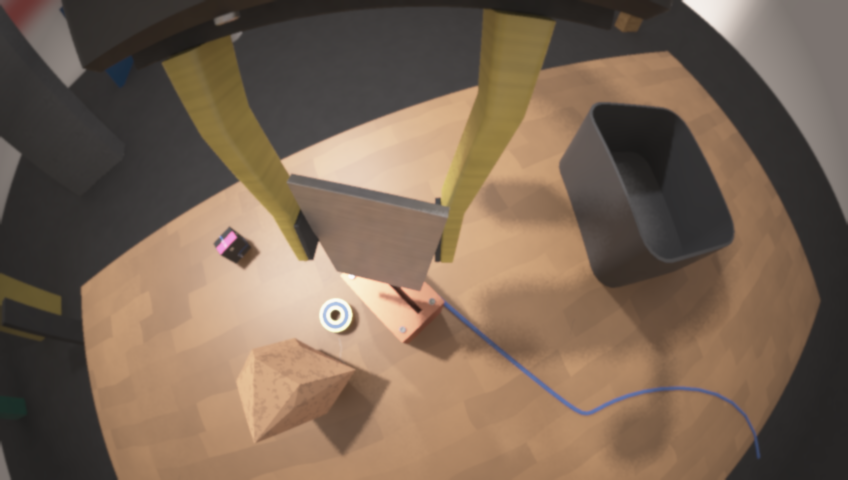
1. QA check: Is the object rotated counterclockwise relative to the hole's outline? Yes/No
Yes
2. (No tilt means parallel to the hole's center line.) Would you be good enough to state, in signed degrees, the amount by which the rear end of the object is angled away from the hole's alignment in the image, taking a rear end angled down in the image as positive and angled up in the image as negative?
-2°
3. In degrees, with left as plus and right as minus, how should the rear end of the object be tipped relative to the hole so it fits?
+6°
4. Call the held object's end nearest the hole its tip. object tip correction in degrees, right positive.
6
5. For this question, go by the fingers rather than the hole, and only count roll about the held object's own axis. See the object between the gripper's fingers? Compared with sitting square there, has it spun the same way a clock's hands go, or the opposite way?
It has spun the same way as a clock's hands, by 11°.
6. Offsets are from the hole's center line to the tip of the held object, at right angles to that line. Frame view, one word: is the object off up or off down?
down
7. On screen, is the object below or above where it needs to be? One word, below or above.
below
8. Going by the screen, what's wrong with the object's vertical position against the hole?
It's low
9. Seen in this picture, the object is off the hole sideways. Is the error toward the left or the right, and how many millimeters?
Toward the left, 4.9 mm
